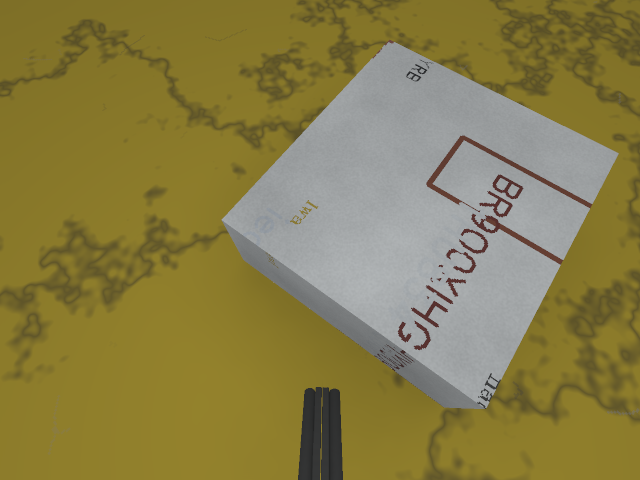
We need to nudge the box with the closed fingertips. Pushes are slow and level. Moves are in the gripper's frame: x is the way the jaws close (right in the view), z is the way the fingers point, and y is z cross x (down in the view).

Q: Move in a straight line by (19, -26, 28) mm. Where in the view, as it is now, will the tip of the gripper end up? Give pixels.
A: (381, 283)

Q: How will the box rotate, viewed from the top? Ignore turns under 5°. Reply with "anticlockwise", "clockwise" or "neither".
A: neither
